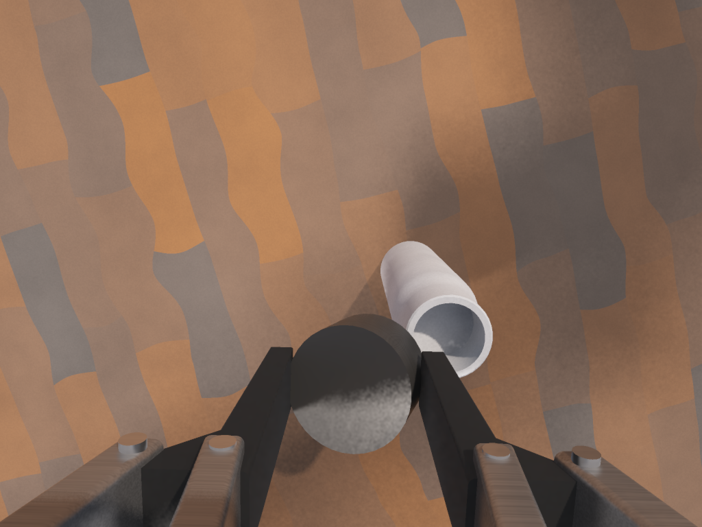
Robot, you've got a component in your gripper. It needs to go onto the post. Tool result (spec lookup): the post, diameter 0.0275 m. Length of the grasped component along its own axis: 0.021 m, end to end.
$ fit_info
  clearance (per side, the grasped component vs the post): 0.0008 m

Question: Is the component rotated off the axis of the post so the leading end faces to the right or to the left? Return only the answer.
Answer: Right
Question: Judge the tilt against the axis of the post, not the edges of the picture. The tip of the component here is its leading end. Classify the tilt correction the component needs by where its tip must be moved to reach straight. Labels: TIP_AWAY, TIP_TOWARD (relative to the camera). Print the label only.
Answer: TIP_TOWARD
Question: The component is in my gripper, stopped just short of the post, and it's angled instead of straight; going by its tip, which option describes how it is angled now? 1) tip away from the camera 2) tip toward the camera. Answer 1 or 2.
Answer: 1
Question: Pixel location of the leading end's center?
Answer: (369, 370)
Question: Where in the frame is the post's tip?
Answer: (449, 338)
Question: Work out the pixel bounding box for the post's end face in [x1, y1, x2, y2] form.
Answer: [406, 297, 491, 378]
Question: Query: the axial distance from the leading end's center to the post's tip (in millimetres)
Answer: 8.8 mm
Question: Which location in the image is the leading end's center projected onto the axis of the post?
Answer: (454, 347)
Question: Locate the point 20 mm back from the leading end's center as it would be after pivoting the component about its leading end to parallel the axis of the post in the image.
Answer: (371, 397)
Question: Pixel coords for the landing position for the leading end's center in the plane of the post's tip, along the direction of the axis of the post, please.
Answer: (368, 360)
